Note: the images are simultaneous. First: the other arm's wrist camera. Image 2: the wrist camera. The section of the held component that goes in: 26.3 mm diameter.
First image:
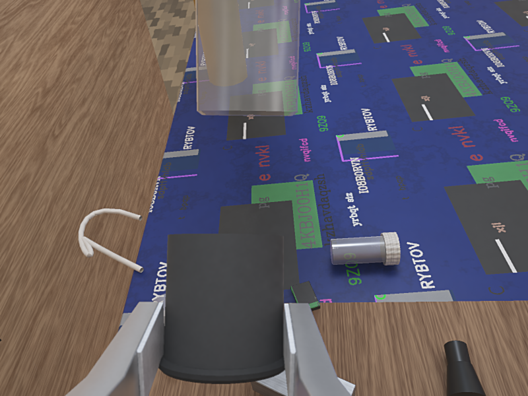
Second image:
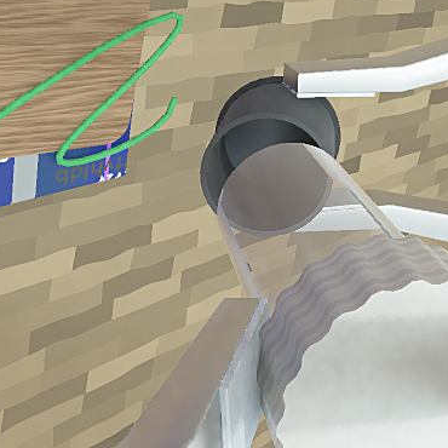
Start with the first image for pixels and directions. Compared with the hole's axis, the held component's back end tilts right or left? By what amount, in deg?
Left, 0.8 degrees

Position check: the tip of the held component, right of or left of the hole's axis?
Right

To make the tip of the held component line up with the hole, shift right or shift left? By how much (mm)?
Left, 5 mm

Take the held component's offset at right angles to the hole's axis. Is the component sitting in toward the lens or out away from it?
in

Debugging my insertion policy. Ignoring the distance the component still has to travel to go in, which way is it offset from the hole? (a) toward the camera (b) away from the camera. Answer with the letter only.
a

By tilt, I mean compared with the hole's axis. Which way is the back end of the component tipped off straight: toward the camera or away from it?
The back end is tipped toward the camera.

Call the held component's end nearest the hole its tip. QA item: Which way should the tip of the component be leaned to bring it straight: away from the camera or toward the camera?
The tip should be leaned 17.4° toward the camera.
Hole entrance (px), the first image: (226, 235)
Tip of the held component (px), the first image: (247, 115)
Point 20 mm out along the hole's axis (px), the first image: (227, 162)
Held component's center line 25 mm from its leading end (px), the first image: (248, 15)
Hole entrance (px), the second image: (267, 175)
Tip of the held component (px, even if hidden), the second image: (285, 204)
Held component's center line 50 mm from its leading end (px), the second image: (367, 335)
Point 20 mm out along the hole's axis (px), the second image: (258, 207)
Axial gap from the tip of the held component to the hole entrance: 31 mm
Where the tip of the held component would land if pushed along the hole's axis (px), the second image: (294, 155)
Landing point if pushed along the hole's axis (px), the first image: (245, 235)

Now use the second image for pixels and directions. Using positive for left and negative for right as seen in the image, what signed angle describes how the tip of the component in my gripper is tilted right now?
17.1°

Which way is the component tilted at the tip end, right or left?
Left

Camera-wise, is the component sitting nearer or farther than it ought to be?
nearer
